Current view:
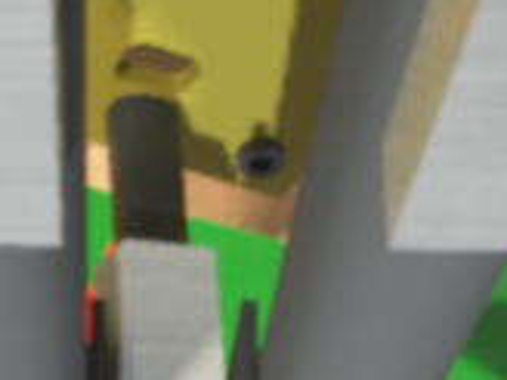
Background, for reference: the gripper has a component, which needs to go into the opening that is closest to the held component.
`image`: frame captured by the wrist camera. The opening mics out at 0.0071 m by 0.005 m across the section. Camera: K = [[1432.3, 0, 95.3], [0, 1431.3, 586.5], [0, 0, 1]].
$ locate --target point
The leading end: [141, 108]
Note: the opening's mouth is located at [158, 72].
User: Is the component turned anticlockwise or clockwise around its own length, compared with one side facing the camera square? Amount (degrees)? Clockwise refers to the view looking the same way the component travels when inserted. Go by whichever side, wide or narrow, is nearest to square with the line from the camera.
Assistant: 28° clockwise
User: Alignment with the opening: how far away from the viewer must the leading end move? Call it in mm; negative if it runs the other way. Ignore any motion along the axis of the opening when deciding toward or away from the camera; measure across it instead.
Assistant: -3
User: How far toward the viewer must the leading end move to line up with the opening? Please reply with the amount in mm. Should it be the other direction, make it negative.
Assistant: 3
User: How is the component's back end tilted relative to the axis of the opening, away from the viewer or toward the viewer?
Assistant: away
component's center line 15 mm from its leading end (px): [153, 266]
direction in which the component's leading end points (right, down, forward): [-0.06, -0.99, 0.14]
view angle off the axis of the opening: 46°
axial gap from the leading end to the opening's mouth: 1 mm
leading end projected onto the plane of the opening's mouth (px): [141, 100]
